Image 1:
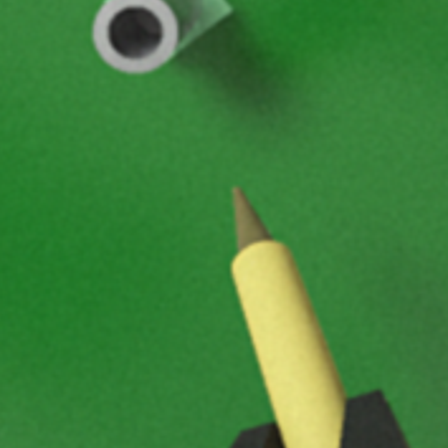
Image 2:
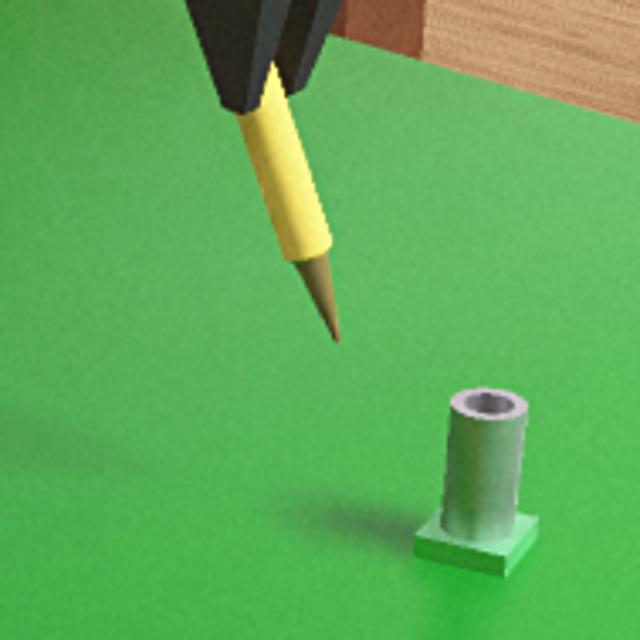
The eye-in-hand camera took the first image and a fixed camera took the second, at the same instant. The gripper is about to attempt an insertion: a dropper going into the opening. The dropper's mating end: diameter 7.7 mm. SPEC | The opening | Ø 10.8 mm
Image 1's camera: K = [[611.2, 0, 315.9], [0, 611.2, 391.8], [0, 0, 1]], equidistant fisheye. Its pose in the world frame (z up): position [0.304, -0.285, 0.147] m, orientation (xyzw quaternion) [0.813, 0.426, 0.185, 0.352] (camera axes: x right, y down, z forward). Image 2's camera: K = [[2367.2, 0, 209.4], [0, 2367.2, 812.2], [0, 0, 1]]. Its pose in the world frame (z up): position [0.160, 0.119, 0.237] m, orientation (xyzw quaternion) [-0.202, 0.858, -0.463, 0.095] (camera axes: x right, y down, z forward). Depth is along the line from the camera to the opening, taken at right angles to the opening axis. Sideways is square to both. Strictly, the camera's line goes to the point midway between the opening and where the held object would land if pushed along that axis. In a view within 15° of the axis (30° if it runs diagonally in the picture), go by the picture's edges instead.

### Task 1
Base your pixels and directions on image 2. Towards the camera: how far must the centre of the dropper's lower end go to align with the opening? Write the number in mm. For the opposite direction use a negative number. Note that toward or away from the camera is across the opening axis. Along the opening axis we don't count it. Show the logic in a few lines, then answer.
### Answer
Image 2: tip at (338, 341), opening at (489, 403)
Image 1: tip at (237, 189), opening at (134, 32)
Let g be the gap along the axis, d the offset away from image 2's camera, and s the offset to the right in image 2
s ≈ -33.1 mm
In image 2 it looks 10.8 mm out along the axis: 0.92 g + 0.4 d + 0.01 s = 10.8
In image 1 it looks 6.6 mm out along the axis: 0.34 g + 0.89 d + 0.29 s = 6.6
Solving: g = 5.0 mm, d = 16.3 mm
So: 16.3
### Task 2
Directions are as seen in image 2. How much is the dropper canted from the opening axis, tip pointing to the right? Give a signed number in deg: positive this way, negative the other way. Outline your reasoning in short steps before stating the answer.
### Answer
Tip at (338, 341)
50 mm back along its center line: (265, 122)
If it were straight, that would be at (351, 111)
The difference has a component of 85.1 px to the left
At about 4.86 px/mm, that's 85.1 / 4.86 = 17.5 mm
Its back end leans asin(17.5 / 50) = 20° that way, so its tip points to the right
So: 20
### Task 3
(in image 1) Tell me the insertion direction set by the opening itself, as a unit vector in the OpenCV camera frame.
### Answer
[0.00, -0.73, 0.68]
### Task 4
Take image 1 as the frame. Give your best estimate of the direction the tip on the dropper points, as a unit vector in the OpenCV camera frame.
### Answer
[-0.29, -0.82, 0.50]
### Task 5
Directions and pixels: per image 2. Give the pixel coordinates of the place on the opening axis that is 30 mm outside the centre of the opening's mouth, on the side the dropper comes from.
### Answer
(502, 267)
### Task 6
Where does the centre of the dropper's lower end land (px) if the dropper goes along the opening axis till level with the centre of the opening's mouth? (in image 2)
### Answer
(336, 363)
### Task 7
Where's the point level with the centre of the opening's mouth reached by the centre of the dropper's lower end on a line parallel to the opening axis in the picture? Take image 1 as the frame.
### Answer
(239, 178)
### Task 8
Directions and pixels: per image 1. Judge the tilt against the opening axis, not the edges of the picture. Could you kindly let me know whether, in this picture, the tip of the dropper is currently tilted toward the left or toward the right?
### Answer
The tip is tilted toward the left.
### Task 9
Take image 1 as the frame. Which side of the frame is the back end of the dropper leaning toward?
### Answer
Right
